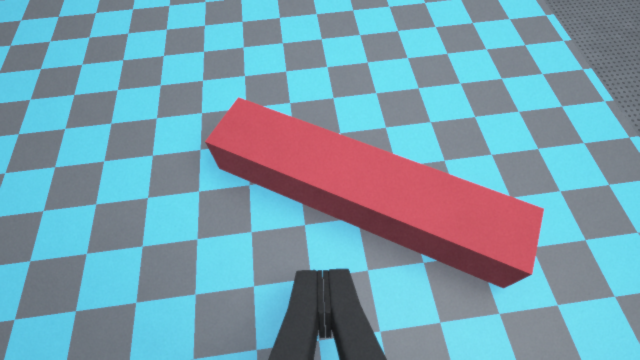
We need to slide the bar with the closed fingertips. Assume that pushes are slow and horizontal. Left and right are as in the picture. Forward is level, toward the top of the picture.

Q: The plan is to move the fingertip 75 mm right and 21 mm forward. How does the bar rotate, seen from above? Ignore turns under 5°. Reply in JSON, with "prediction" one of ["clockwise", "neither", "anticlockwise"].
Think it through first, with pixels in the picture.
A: The push goes from (323, 281) to (502, 230).
In the picture, it goes mostly right.
The center of mass is at (361, 186).
The push's line passes below the center of mass.
Pushing right, below the center of mass, turns it counterclockwise.
Answer: {"prediction": "anticlockwise"}

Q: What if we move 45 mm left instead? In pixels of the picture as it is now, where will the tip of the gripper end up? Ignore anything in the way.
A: (209, 282)

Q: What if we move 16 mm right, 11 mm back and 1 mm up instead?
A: (367, 310)
